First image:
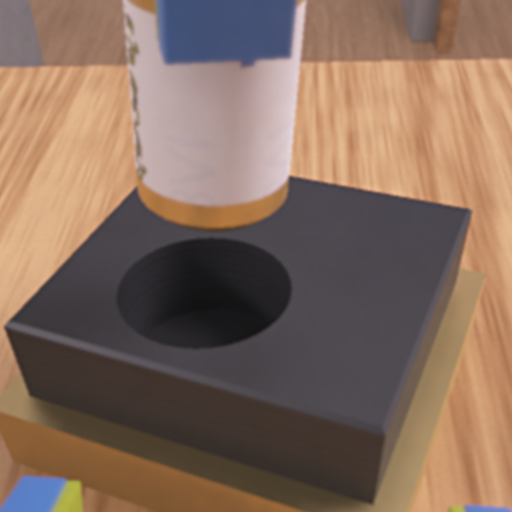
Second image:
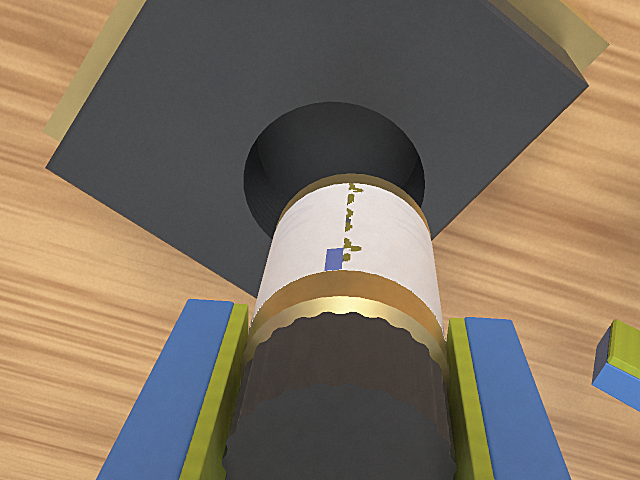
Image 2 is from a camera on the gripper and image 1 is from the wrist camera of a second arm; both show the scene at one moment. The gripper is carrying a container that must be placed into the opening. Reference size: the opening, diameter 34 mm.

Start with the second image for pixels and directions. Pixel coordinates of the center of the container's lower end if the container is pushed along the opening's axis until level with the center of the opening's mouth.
(355, 176)
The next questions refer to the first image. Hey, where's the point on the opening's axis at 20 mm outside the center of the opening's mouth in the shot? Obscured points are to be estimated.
(195, 195)
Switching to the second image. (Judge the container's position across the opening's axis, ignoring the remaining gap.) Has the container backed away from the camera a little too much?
No
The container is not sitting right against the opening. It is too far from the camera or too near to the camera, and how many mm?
Too near to the camera, by 2.5 mm.
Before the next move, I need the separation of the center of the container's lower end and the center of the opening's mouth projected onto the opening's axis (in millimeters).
21.7 mm
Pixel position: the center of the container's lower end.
(352, 239)
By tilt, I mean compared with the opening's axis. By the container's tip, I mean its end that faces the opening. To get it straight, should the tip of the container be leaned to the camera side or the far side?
Lean it 4° to the camera side.
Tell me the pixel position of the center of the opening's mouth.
(333, 187)
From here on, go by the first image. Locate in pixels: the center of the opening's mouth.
(204, 288)
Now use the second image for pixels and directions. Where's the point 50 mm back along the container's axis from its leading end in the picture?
(338, 473)
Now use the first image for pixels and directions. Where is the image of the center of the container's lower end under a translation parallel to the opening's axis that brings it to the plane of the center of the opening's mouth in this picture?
(220, 299)
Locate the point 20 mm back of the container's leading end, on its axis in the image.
(213, 72)
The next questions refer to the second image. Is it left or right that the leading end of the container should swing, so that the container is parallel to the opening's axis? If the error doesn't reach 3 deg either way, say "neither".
neither
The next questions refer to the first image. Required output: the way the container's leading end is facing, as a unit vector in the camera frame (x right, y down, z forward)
[-0.03, 0.68, 0.74]
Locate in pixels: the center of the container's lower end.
(212, 197)
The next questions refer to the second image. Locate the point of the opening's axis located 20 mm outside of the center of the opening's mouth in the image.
(327, 245)
